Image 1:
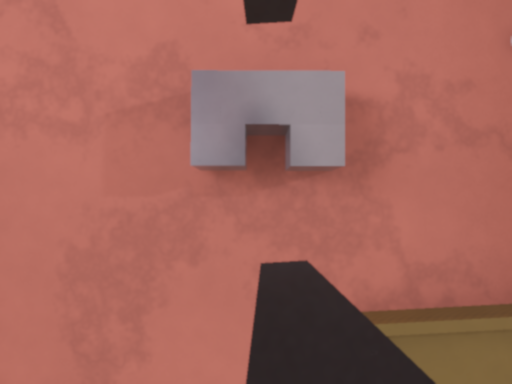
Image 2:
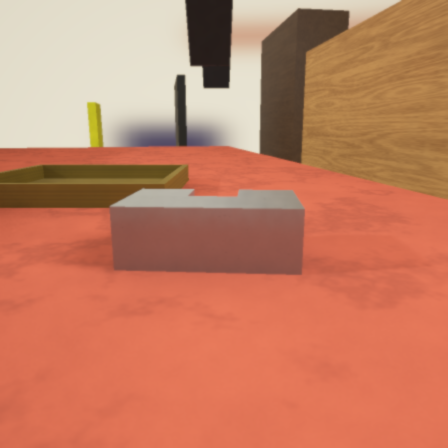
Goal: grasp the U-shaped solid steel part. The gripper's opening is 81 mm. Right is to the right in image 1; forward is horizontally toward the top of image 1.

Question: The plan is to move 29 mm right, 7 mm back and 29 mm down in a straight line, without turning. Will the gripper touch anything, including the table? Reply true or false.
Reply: false
